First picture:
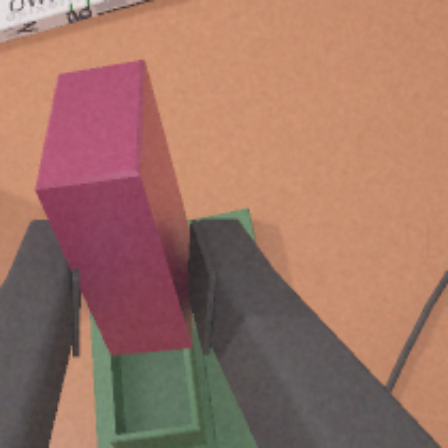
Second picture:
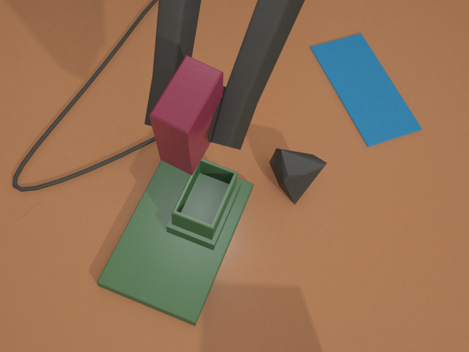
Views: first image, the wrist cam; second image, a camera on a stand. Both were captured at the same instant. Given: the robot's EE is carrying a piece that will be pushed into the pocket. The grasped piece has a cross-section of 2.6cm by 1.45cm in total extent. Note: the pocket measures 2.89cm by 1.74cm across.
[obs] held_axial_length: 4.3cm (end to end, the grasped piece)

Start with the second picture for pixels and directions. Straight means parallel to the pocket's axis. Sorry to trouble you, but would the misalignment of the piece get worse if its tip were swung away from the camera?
Yes
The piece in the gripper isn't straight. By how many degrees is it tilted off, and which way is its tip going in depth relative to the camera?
9°, tip away from the camera
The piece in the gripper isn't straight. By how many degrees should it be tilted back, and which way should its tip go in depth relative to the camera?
9°, tip toward the camera
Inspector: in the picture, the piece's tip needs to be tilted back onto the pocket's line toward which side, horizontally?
Left
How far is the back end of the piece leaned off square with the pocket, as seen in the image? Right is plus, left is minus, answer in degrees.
-3°
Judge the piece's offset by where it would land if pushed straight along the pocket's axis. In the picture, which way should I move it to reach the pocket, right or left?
right
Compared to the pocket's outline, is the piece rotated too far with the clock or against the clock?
with
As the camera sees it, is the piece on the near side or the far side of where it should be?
the far side
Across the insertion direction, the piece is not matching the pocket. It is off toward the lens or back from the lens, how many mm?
Back from the lens, 3.0 mm.
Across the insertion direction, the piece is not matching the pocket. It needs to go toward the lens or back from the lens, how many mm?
Toward the lens, 3.0 mm.
